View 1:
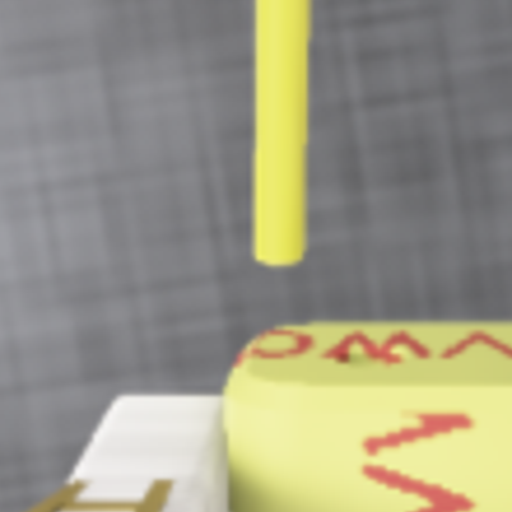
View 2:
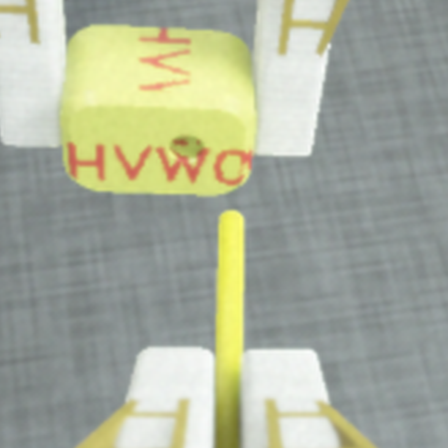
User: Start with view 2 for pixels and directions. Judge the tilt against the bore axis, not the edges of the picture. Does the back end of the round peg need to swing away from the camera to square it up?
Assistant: Yes
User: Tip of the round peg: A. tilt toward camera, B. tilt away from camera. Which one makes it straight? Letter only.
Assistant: A
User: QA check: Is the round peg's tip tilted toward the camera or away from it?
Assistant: The tip is tilted 9° away from the camera.
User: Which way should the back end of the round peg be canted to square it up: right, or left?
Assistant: It should be canted right.
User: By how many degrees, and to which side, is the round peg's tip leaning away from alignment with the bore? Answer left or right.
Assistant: 2 degrees, right
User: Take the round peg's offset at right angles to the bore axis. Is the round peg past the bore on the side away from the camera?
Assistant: Yes
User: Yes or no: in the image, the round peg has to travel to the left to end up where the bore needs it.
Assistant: Yes
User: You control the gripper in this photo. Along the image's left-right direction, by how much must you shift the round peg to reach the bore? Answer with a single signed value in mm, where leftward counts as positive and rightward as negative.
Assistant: +7.3 mm
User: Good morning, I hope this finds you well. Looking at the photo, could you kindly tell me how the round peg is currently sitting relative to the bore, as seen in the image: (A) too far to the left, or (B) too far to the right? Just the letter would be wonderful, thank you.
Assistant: B
